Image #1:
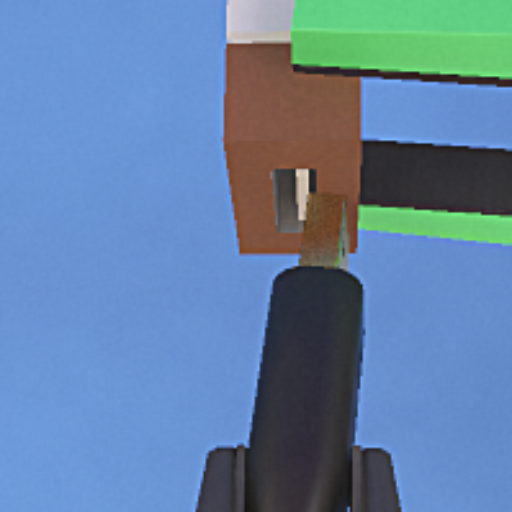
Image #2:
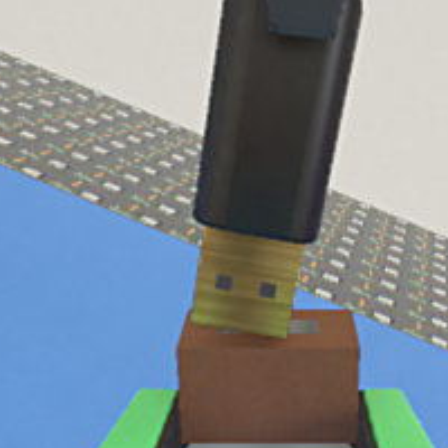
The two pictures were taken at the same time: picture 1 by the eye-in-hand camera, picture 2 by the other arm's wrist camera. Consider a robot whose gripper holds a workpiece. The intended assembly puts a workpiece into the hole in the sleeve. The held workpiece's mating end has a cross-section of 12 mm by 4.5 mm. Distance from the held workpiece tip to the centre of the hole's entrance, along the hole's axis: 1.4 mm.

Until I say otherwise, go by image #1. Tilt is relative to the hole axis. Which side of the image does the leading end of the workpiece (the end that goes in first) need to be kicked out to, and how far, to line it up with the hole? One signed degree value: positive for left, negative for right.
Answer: 6°
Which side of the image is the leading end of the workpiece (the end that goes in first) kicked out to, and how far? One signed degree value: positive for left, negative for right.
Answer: -6°
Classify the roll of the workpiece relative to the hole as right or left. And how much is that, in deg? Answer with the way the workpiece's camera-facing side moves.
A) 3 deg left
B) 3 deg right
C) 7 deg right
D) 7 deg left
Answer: A
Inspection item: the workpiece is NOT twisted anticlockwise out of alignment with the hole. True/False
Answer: False
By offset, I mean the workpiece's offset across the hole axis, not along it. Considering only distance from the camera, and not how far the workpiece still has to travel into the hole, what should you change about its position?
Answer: Move it closer to the camera
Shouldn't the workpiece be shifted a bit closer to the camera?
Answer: Yes
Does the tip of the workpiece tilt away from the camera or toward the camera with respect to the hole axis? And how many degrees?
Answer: away, 11 deg
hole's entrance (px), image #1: x=295, y=202
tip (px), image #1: x=329, y=229
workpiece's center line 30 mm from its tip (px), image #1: x=303, y=439
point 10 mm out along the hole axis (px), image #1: x=295, y=277
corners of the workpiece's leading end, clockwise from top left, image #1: x=307, y=191, x=346, y=192, x=349, y=264, x=313, y=263
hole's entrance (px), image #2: x=269, y=327
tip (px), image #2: x=238, y=327
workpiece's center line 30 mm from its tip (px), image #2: x=282, y=66
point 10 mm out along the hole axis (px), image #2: x=268, y=250
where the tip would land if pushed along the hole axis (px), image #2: x=238, y=338
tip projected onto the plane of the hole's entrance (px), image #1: x=329, y=220
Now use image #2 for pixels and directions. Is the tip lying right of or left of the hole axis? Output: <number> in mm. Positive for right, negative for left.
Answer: -4
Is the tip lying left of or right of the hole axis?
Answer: left
